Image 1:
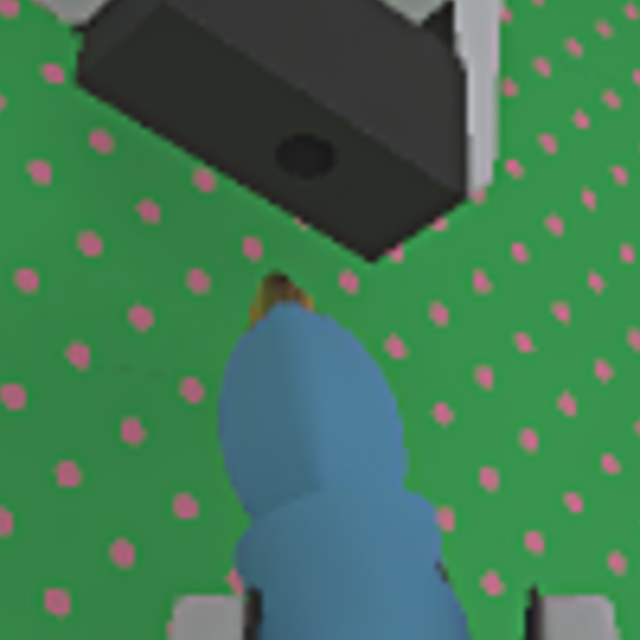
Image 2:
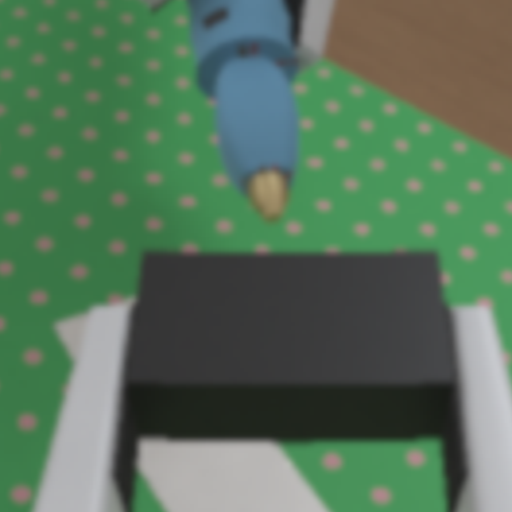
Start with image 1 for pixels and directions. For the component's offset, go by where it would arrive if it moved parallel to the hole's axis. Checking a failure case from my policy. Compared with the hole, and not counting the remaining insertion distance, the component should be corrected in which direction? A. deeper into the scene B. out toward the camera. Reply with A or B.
B
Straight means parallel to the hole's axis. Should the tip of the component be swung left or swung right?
It should be swung right.
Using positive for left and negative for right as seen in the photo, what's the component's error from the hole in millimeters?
+2.3 mm
